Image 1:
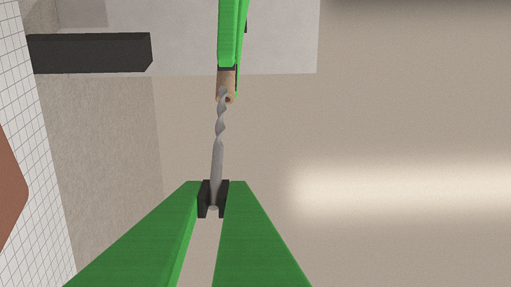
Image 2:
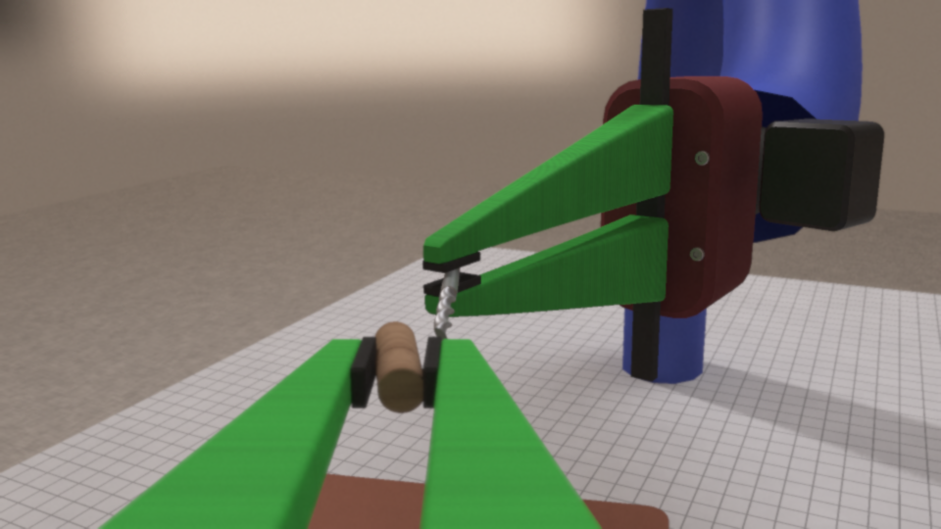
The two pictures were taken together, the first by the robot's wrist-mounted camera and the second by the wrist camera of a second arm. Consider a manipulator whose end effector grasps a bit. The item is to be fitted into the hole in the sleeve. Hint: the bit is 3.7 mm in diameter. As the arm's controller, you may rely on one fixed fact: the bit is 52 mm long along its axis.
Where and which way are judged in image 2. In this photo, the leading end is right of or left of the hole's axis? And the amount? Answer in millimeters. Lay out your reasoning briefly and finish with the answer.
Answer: Leading end at [441, 335], hole at [394, 340]
Gap along the axis ≈ 1.2 mm
Pushed straight in, it lands at [441, 337]
Its miss has a component of 46.5 px right
Scale that way ≈ 5.44 px/mm
Offset = 46.5 / 5.44 = 8.5 mm
Answer: Right, 8.5 mm

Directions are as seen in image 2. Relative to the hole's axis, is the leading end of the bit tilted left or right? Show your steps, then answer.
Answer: Leading end at [441, 335]
50 mm back along its center line: [452, 271]
If it were straight, that would be at [419, 269]
The difference has a component of 31.5 px right
At about 4.05 px/mm, that's 31.5 / 4.05 = 7.8 mm
Its back end leans asin(7.8 / 50) = 9° that way, so its leading end points left
Answer: Left

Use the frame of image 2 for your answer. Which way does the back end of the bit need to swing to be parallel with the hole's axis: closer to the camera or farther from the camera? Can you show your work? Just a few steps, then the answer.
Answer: Leading end at [441, 335]
50 mm back along its center line: [452, 271]
If it were straight, that would be at [419, 269]
The difference has a component of 8.4 px farther from the camera
At about 3.9 px/mm, that's 8.4 / 3.9 = 2.2 mm
Its back end leans asin(2.2 / 50) = 3° that way, so its leading end points closer to the camera
Answer: Closer
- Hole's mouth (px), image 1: [225, 99]
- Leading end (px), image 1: [223, 88]
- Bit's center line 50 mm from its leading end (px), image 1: [213, 201]
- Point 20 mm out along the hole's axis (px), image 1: [223, 143]
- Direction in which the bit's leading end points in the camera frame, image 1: [0.01, -0.76, 0.65]
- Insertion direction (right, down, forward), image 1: [0.00, -0.86, 0.52]
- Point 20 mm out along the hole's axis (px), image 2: [389, 308]
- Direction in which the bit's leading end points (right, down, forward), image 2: [-0.02, 0.23, -0.97]
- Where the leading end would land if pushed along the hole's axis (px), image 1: [223, 85]
